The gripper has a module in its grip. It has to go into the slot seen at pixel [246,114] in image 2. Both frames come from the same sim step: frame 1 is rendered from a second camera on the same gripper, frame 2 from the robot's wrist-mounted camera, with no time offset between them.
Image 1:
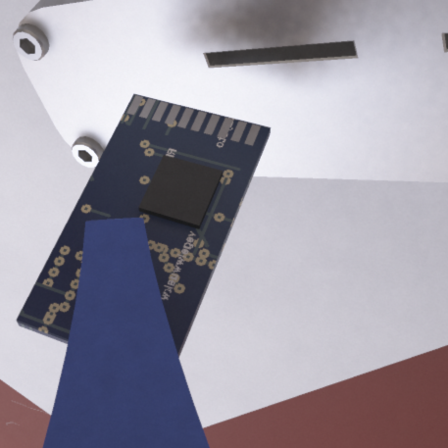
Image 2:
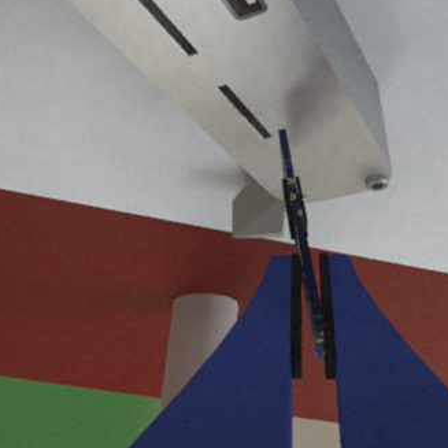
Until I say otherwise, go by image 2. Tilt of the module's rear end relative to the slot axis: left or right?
right
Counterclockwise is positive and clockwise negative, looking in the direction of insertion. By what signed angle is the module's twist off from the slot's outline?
-22°
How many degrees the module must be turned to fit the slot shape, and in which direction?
22° counterclockwise
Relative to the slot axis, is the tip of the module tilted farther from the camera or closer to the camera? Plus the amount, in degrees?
farther, 4°
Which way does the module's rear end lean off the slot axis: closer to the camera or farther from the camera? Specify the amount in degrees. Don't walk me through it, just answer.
closer, 4°
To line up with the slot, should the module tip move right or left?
left
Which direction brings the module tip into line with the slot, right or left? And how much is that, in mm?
left, 8.9 mm
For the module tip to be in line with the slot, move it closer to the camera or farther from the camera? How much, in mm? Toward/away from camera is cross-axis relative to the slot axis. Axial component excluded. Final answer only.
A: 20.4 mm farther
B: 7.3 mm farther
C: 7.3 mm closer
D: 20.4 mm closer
C
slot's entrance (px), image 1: (276, 55)
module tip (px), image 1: (200, 112)
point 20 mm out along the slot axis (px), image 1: (220, 149)
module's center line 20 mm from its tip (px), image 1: (149, 222)
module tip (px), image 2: (284, 156)
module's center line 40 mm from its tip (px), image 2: (319, 343)
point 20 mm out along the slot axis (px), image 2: (242, 194)
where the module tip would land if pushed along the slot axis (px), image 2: (284, 133)
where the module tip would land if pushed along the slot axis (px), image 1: (217, 85)
